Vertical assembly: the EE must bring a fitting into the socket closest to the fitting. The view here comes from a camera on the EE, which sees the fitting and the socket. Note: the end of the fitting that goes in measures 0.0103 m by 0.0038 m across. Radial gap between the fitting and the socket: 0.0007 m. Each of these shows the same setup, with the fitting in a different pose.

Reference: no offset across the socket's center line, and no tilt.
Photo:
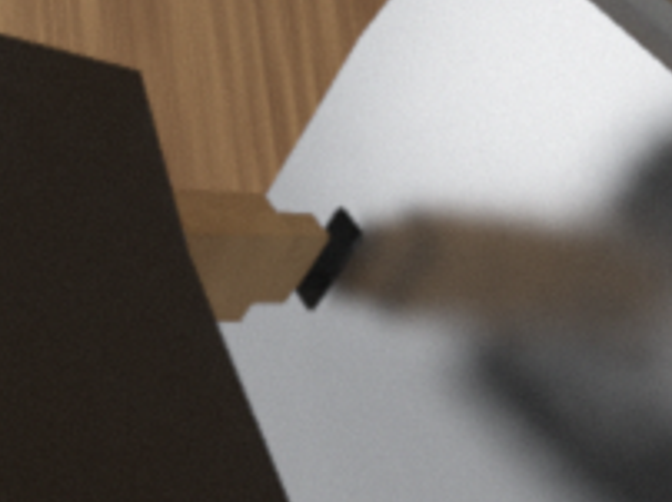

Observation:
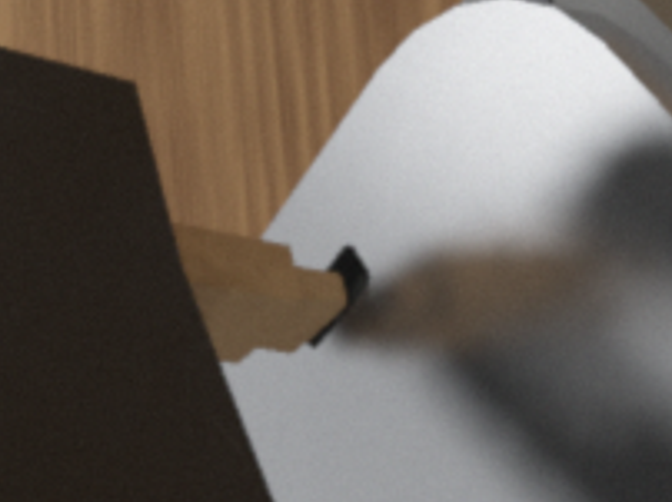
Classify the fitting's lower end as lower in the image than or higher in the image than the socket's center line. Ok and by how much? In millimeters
Lower, 1.7 mm
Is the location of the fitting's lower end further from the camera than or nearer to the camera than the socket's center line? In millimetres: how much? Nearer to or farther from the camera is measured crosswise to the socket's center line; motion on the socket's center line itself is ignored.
Nearer, 1.2 mm
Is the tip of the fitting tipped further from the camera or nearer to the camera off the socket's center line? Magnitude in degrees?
Nearer, 7.6 degrees
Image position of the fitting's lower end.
(315, 314)

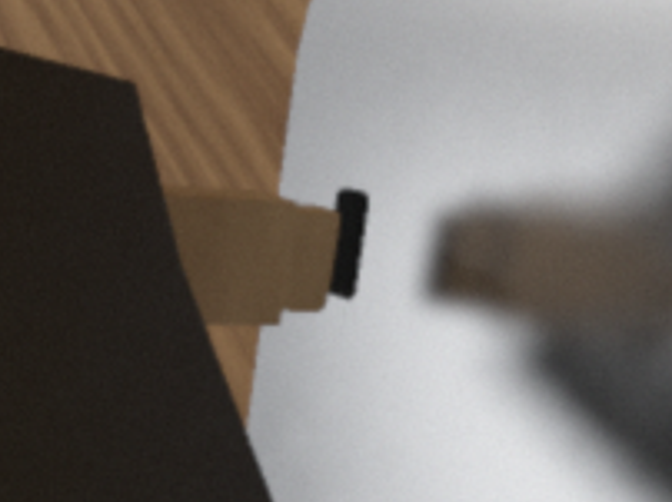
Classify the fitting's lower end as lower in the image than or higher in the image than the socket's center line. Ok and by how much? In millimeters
Lower, 1.6 mm
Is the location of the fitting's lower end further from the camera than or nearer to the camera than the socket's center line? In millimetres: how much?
Nearer, 5.4 mm
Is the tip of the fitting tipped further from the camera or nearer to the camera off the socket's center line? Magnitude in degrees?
Nearer, 6.1 degrees
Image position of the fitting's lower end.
(322, 258)

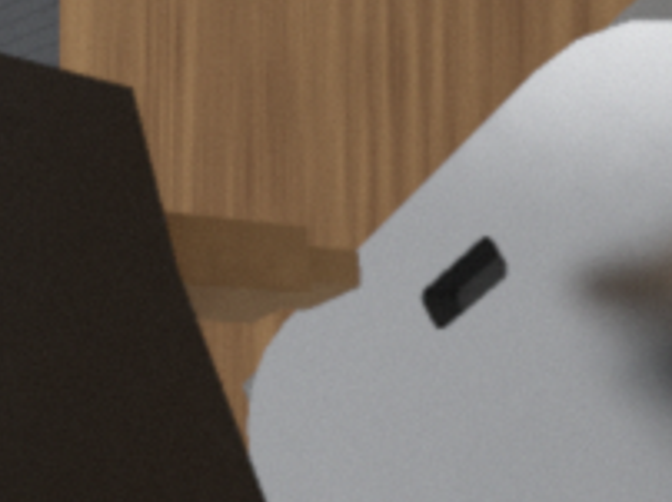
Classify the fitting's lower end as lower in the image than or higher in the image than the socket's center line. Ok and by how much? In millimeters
Higher, 0.2 mm
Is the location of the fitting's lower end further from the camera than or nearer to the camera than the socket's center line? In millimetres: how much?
Nearer, 2.5 mm
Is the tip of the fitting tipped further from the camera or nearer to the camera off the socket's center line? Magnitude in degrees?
Nearer, 10.6 degrees
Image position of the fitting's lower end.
(332, 281)

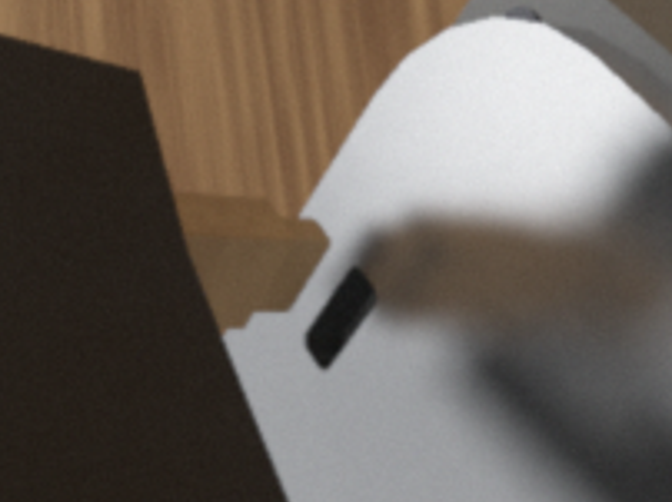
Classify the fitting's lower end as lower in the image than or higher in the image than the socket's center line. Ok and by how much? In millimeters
Higher, 5.4 mm
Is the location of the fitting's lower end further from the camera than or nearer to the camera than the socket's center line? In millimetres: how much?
Further, 1.3 mm
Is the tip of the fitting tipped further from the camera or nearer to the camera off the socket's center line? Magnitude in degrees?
Nearer, 1.2 degrees
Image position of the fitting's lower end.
(302, 266)

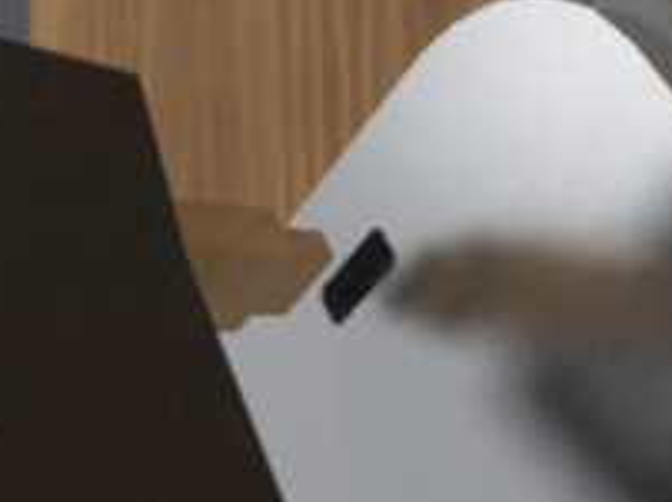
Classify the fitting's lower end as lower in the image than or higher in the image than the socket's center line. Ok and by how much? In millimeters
0.0 mm
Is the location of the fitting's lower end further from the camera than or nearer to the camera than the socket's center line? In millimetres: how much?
0.0 mm
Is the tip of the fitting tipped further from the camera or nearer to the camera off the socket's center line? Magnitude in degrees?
0.0 degrees
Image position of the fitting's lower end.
(302, 274)

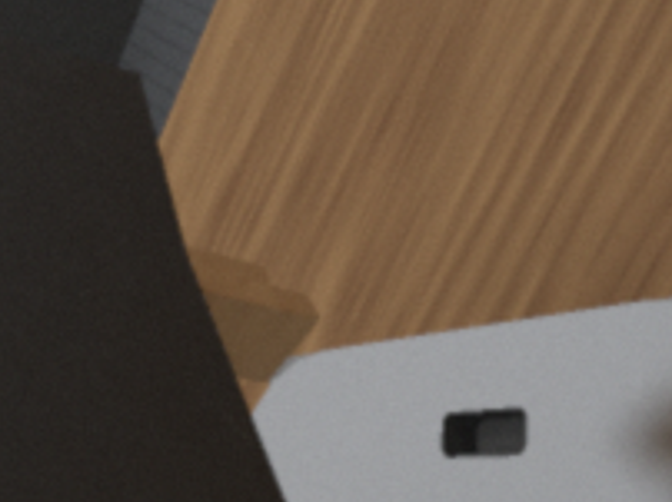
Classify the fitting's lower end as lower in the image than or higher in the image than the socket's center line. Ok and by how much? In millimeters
Higher, 5.2 mm
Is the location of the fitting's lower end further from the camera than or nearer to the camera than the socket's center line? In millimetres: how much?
Further, 0.9 mm
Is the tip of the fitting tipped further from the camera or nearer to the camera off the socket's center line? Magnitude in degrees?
0.0 degrees
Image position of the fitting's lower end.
(286, 339)

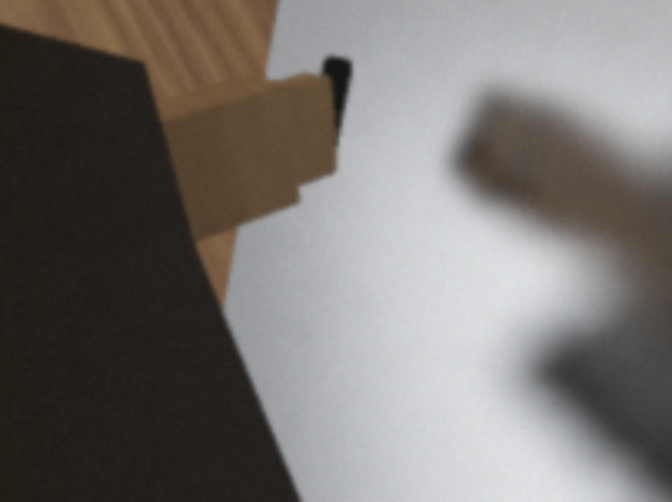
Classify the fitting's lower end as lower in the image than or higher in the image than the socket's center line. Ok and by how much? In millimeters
Lower, 1.3 mm
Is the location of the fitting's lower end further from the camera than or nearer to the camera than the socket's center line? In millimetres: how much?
Nearer, 11.1 mm
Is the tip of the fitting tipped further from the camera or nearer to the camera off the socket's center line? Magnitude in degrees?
Nearer, 2.3 degrees
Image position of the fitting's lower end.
(322, 122)
